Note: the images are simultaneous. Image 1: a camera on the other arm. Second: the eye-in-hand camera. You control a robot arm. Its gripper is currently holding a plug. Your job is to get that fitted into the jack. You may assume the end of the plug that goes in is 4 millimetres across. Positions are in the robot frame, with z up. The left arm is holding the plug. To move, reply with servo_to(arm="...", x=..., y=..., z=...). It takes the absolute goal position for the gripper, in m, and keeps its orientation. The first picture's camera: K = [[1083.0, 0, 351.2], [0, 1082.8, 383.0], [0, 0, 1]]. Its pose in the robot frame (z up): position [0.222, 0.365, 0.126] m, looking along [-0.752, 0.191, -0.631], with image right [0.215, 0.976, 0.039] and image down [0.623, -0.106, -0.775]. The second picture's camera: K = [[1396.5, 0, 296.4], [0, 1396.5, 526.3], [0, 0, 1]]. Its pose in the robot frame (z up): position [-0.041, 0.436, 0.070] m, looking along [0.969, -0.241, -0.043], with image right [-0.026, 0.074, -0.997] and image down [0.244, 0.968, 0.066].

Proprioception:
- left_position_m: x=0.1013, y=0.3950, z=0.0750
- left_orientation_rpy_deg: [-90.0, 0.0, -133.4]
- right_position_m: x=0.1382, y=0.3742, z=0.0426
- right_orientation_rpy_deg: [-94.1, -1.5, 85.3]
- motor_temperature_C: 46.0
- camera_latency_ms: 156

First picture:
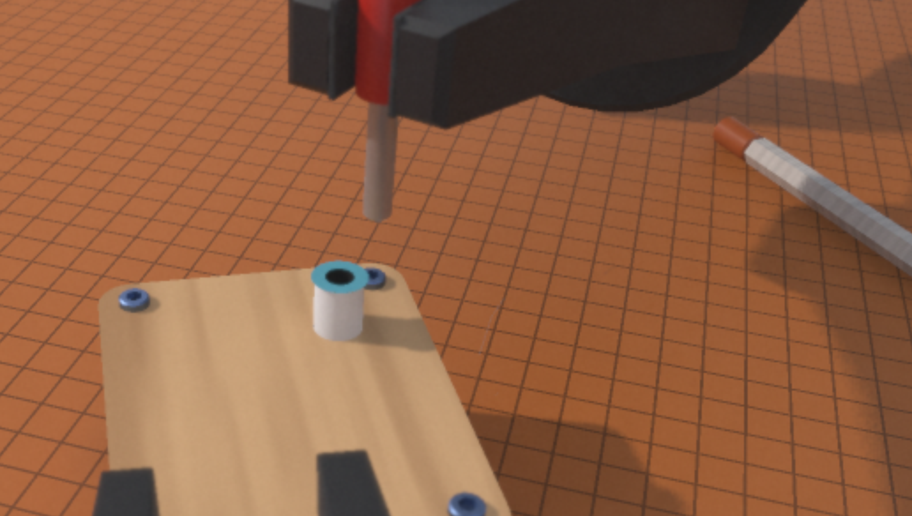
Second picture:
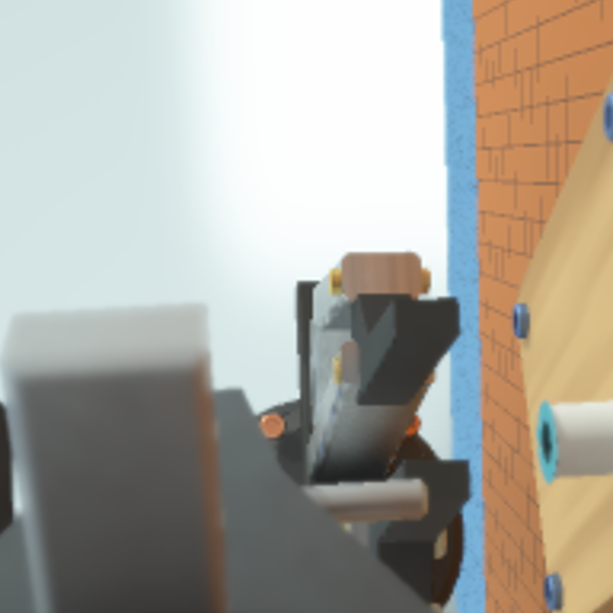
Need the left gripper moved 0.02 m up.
servo_to(arm="left", x=0.1013, y=0.3950, z=0.0950)
